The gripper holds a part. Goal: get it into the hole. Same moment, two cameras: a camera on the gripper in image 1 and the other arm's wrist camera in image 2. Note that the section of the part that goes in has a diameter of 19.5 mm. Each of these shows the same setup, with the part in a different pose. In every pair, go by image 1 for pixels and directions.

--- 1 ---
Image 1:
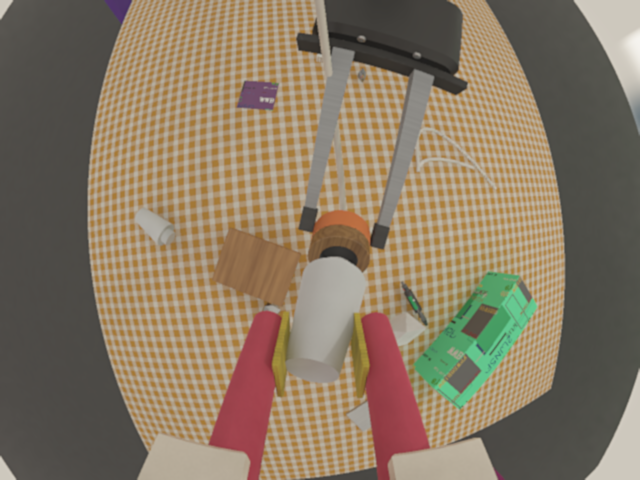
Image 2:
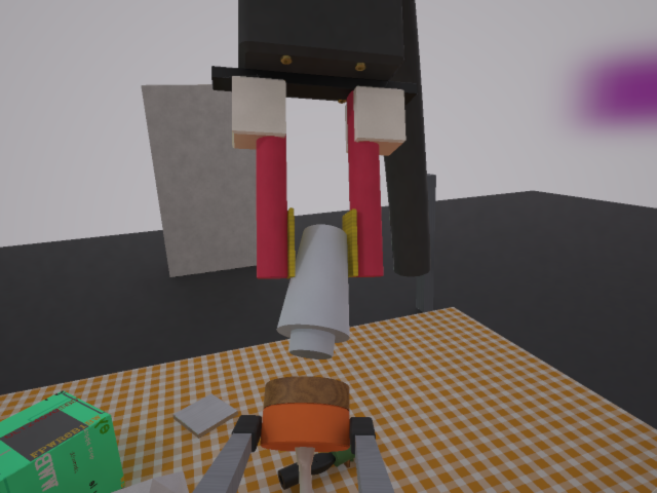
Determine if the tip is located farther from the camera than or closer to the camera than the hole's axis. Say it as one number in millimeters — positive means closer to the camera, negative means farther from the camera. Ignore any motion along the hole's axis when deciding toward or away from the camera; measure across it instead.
+4.9
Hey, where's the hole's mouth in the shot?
x=338, y=259

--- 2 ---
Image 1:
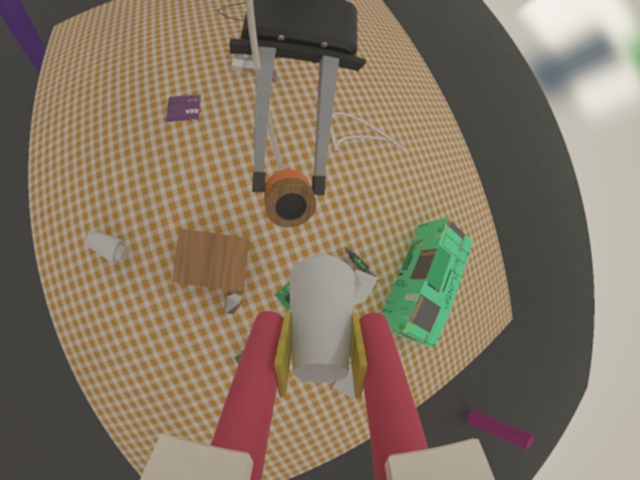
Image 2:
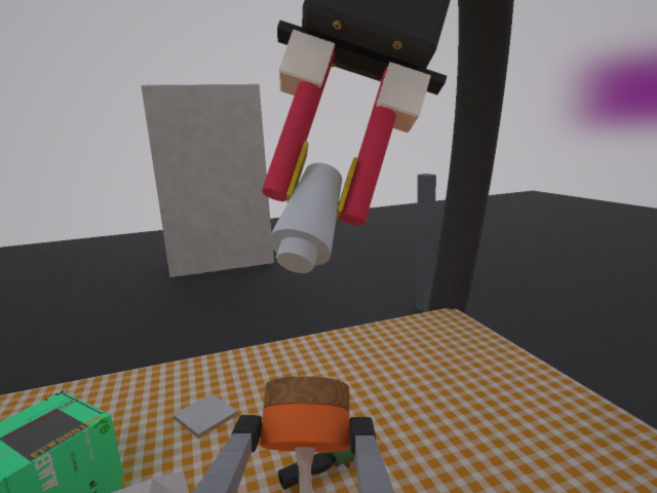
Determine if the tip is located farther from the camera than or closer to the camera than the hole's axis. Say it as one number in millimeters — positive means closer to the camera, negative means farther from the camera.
-1.7
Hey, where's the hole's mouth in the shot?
x=291, y=207

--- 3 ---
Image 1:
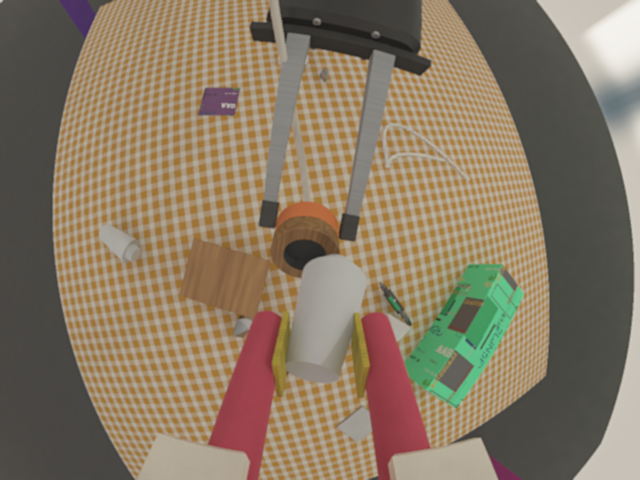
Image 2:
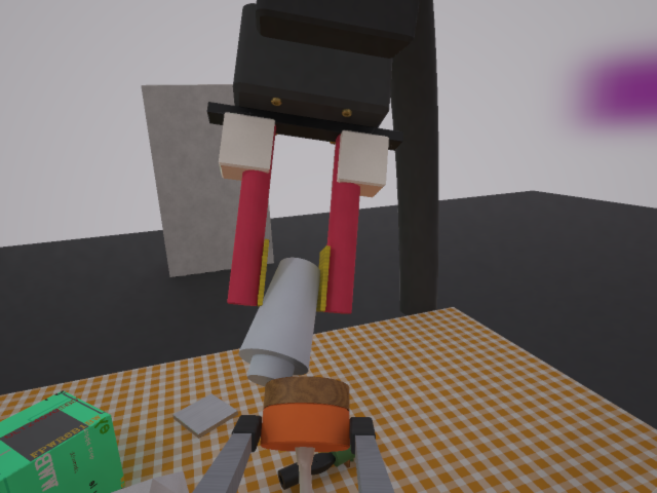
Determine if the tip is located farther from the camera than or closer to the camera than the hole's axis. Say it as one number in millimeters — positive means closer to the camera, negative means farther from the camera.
-6.0
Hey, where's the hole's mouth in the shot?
x=304, y=255
